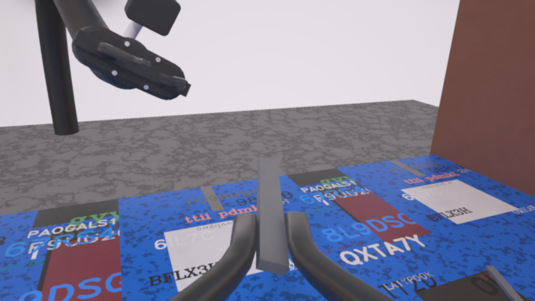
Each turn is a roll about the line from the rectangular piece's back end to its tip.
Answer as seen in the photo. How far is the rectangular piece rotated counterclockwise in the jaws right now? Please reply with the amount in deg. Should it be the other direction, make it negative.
-19.5

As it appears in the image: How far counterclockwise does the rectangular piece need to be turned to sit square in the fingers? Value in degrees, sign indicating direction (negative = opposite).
+19.5
